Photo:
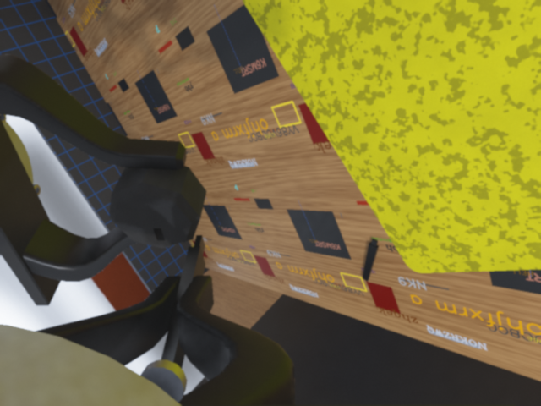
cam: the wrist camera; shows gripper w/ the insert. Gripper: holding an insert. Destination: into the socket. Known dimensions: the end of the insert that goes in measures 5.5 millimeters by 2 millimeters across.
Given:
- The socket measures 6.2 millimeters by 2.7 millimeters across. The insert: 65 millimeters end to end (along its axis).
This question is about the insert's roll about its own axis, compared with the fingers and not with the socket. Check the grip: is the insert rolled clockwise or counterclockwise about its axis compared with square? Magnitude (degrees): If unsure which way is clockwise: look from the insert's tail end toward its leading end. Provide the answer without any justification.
0 deg
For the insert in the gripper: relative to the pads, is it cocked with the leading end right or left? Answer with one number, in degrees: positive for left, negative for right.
0
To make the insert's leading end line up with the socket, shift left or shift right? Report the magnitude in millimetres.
Left, 14.1 mm
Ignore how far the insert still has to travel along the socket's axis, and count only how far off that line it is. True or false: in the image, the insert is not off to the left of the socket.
True
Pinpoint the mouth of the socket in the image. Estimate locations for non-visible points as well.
[159, 234]
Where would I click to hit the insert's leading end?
[200, 240]
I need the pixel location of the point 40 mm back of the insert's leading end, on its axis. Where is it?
[174, 354]
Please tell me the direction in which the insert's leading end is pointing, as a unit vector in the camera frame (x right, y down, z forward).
[0.02, -0.65, 0.76]
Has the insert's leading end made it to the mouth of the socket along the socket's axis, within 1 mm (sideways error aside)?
Yes
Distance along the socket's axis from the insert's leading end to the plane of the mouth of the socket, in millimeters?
0.2 mm
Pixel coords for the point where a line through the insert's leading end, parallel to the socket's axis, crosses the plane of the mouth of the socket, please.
[201, 239]
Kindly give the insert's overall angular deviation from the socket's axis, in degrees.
2 deg
